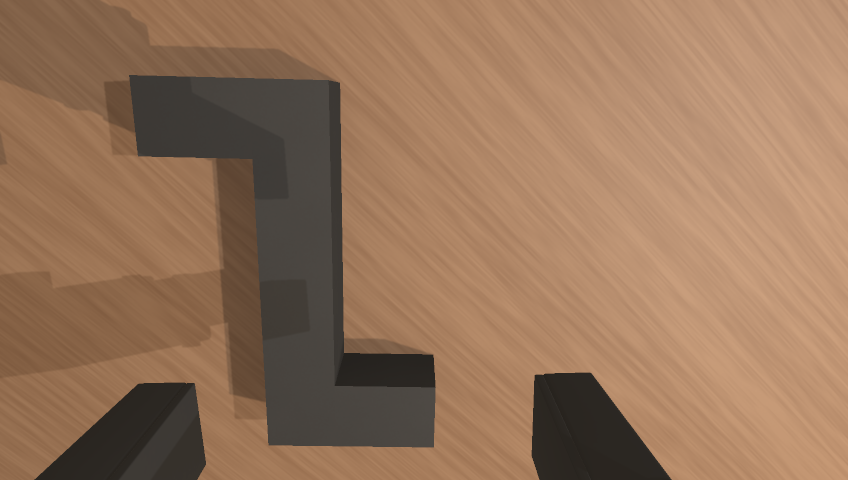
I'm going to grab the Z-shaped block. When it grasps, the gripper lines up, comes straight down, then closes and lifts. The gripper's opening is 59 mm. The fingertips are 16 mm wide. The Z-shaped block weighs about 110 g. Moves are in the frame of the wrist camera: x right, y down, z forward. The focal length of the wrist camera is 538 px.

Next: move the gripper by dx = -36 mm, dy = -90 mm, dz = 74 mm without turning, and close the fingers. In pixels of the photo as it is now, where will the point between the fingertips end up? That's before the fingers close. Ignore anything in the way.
[278, 57]

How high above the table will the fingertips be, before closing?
15 mm

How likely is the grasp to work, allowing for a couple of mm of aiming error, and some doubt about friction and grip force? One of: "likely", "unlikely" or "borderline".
unlikely
